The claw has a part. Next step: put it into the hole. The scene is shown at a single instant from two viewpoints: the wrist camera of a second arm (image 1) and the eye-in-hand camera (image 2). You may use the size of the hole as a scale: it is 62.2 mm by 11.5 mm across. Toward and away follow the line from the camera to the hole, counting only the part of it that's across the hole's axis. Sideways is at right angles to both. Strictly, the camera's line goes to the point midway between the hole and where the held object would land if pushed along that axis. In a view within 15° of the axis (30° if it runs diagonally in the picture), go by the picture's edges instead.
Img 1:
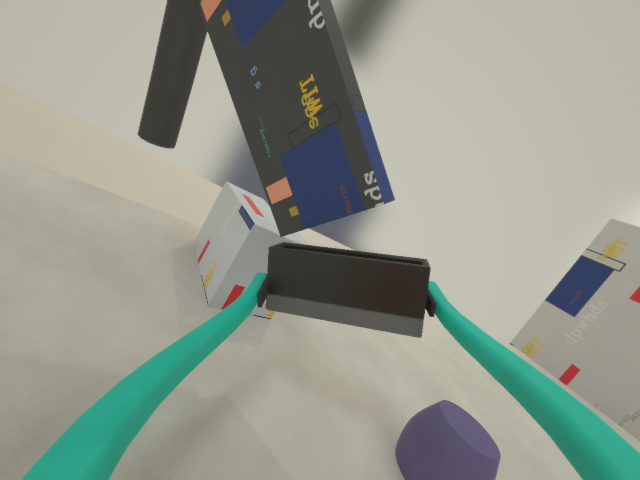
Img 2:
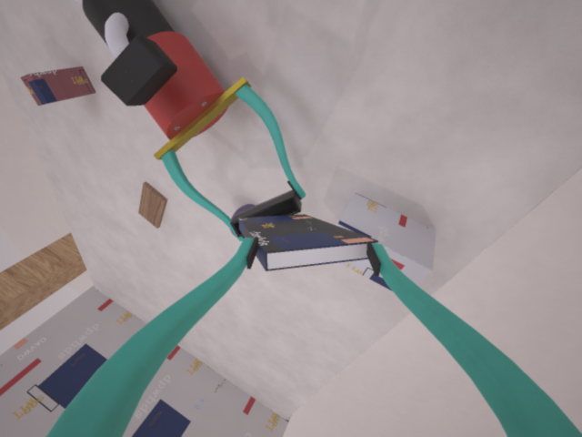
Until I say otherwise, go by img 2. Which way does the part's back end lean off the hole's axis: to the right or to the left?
right

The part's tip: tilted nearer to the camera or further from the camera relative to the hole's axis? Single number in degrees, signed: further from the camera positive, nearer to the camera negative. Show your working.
Tip at (272, 221)
50 mm back along its center line: (288, 231)
If it were straight, that would be at (264, 246)
The difference has a component of 19.9 px nearer to the camera
At about 1.26 px/mm, that's 19.9 / 1.26 = 15.8 mm
Its back end leans asin(15.8 / 50) = 18° that way, so its tip points further from the camera
Answer: 18

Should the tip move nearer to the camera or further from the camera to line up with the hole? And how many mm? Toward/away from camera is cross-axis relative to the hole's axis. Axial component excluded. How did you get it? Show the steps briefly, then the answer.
Img 2: tip at (272, 221), hole at (264, 217)
Img 1: tip at (330, 220), hole at (347, 252)
Let g be the gap along the axis, d the offset away from img 2's camera, and s the offset to the right in img 2
s ≈ 8.0 mm
In img 2 it looks -0.1 mm out along the axis: 0.38 g + 0.92 d - 0.04 s = -0.1
In img 1 it looks 13.4 mm out along the axis: 0.98 g + 0.1 d + 0.15 s = 13.4
Solving: g = 13.0 mm, d = -5.1 mm
Answer: 5.1 mm further

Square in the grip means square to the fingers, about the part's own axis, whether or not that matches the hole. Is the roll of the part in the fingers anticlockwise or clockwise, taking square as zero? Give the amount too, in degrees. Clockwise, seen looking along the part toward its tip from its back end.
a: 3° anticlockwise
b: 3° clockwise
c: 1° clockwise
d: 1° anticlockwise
a

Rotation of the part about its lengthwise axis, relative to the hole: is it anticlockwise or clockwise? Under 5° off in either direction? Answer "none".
clockwise

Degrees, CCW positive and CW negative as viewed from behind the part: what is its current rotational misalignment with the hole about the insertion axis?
-25°

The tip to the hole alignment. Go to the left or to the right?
left
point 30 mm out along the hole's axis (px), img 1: (354, 182)
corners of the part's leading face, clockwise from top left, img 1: (280, 237), (293, 232), (395, 200), (384, 204)
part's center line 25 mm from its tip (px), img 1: (312, 166)
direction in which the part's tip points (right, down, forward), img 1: [0.33, 0.94, 0.08]
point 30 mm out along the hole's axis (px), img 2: (259, 230)
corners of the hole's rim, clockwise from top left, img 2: (233, 224), (292, 199), (297, 210), (239, 234)
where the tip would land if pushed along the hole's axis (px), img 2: (274, 216)
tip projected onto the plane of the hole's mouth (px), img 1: (328, 249)

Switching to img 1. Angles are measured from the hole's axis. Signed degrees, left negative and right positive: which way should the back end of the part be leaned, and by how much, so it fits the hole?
+23°
